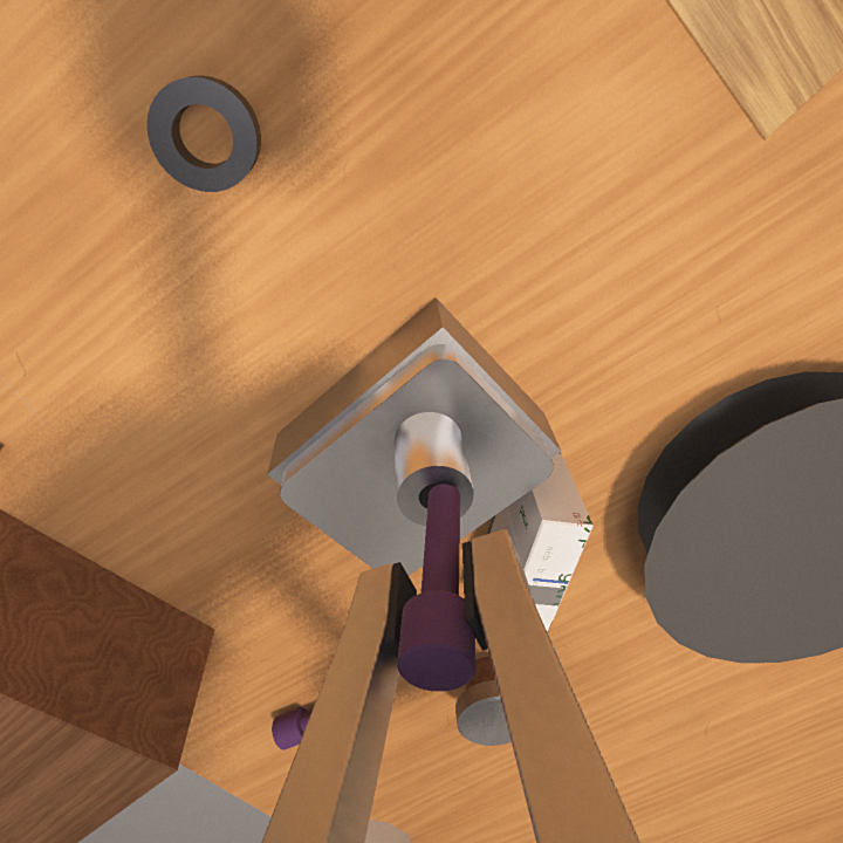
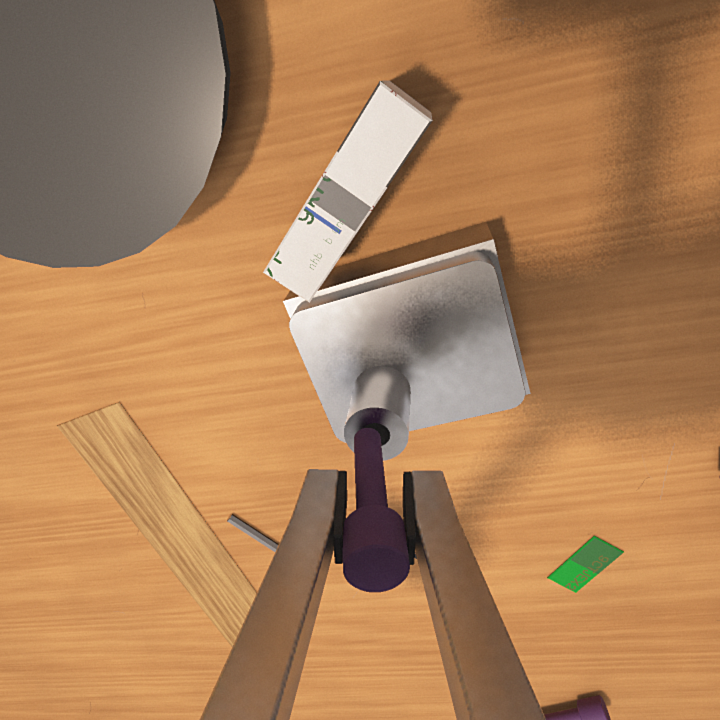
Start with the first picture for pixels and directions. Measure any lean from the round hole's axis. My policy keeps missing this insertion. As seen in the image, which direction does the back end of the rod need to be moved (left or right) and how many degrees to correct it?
Right, 7.6 degrees
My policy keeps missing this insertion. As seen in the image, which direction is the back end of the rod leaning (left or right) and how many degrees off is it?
Left, 7.6 degrees
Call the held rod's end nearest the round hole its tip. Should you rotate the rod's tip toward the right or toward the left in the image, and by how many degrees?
Toward the left, 7.6°
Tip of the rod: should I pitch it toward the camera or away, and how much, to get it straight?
Away, 2.2°
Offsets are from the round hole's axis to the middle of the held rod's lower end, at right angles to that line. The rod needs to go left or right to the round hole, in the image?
Left
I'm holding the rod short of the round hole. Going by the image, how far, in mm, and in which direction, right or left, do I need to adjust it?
2.3 mm, left
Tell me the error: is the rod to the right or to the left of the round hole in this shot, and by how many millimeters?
To the right, 2.3 millimeters
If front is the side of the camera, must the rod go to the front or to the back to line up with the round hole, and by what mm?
To the back, 1.1 mm.
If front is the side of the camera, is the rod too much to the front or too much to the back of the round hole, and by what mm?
Too much to the front, 1.1 mm.
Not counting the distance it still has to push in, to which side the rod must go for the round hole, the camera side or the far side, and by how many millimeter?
To the far side, 1.1 mm.
